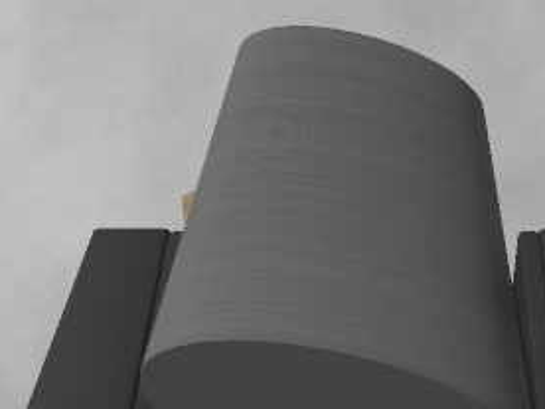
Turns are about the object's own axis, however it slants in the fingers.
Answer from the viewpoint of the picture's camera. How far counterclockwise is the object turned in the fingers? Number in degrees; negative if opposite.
-18
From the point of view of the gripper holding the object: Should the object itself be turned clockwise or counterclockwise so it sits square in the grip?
counterclockwise
